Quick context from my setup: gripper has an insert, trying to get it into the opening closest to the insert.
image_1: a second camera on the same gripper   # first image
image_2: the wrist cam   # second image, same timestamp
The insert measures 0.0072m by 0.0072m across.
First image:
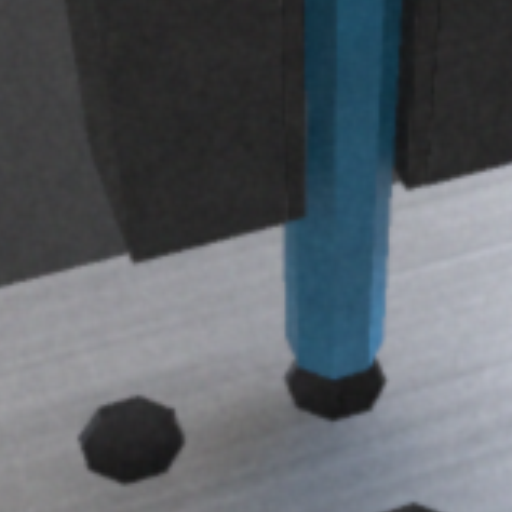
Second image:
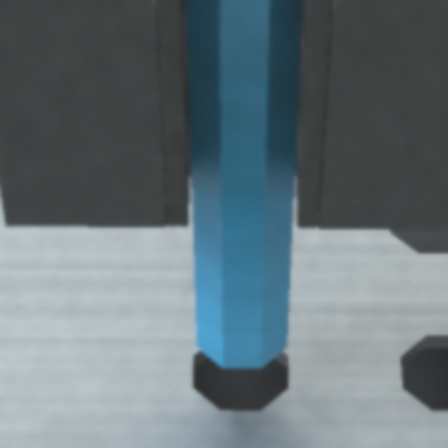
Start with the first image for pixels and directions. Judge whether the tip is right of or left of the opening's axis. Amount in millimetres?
0 mm
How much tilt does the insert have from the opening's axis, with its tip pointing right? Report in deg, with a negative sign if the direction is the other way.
0
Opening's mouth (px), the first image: (335, 379)
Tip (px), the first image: (334, 342)
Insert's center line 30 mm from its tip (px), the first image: (338, 60)
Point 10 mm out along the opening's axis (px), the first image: (336, 302)
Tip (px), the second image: (242, 334)
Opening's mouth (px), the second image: (240, 371)
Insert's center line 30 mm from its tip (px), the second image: (244, 47)
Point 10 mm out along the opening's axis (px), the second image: (241, 293)
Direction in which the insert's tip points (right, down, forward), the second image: [-0.04, 0.63, 0.77]
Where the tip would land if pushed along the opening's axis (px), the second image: (241, 372)
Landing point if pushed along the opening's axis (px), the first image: (334, 378)
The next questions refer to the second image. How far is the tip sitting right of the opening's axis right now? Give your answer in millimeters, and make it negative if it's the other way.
0
